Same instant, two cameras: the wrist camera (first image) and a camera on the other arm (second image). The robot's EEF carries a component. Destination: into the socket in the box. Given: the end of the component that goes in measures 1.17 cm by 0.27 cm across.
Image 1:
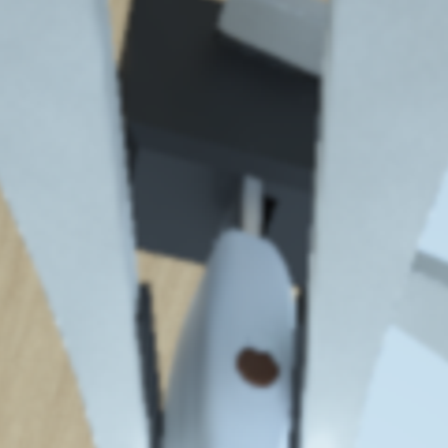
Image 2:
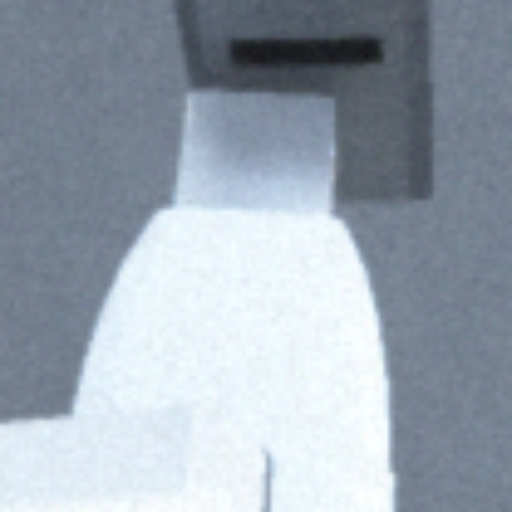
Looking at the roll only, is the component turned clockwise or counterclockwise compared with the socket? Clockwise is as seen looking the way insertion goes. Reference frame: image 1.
clockwise

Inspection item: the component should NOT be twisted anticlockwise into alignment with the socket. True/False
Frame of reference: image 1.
False

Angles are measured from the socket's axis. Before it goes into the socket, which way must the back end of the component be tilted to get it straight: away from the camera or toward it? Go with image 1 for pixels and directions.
The back end must be tilted 2° away from the camera.

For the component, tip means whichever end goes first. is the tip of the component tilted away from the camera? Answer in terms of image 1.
yes

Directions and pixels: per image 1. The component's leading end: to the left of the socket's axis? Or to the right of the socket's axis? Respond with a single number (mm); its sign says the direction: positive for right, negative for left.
-2.6

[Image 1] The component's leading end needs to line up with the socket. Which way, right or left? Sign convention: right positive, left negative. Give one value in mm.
+2.6

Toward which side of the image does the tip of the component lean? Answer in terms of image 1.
Right

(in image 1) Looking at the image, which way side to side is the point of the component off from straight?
Right

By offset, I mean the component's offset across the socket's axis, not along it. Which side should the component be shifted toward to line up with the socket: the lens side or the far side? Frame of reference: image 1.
the far side
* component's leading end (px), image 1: (237, 211)
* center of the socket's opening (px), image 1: (256, 231)
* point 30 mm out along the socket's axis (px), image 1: (261, 389)
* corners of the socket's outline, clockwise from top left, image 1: (258, 193), (279, 198), (254, 265), (234, 261)
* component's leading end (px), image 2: (262, 103)
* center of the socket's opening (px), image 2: (306, 52)
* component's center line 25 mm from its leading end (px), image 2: (238, 379)
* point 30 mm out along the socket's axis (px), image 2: (286, 377)
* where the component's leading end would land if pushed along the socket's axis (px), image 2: (263, 87)
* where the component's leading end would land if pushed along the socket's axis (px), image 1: (237, 202)
